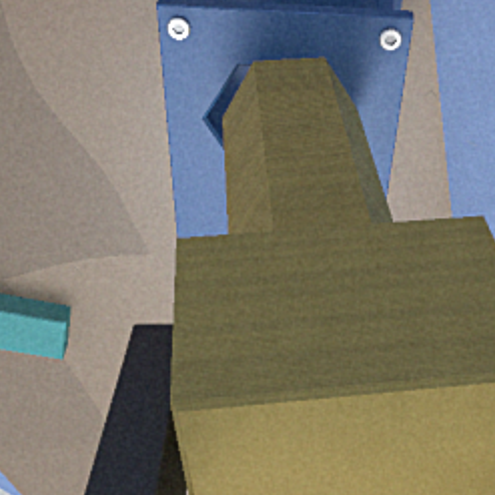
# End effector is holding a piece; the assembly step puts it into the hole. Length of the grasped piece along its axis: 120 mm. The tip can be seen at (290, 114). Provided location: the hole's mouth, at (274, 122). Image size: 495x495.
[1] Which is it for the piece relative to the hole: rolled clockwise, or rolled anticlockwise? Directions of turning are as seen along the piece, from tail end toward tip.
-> anticlockwise
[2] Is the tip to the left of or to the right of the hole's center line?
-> right
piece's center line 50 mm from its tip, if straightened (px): (285, 231)
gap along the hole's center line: 2 mm
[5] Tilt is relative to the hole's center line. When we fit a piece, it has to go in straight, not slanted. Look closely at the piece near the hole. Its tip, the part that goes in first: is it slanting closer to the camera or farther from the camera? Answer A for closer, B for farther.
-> B
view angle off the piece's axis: 30 deg
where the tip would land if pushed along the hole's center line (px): (290, 109)
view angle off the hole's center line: 33 deg
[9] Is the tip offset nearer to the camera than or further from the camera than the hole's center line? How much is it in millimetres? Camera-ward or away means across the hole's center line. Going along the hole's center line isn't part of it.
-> nearer, 4 mm
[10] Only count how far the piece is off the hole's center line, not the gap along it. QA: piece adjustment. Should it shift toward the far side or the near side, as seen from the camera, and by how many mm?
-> Far side, 4 mm
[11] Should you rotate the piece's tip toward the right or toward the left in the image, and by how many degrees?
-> Toward the right, 6°
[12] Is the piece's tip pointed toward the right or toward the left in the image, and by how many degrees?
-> Toward the left, 6°
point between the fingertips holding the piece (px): (341, 364)
